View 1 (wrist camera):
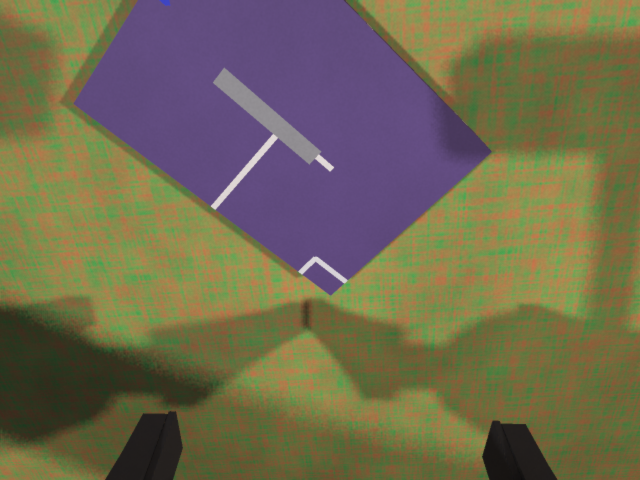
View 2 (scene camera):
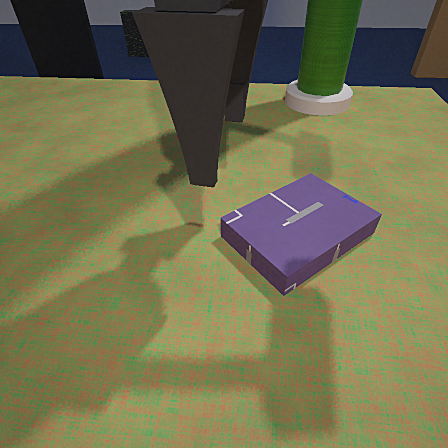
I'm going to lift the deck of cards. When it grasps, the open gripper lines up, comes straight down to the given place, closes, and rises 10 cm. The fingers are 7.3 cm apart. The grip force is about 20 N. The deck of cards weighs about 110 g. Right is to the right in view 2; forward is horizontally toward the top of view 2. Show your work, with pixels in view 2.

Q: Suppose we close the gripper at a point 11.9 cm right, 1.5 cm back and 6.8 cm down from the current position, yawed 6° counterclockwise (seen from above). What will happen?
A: Open fingertips: (401, 280) and (374, 208)
Their height above the table: 1.0 cm
Way in: clear.
The fingers overlap it by 1.0 cm from their tips.
They meet a corner or a slope.
That's too steep for friction to hold.
Answer: It slips out as the fingers close.
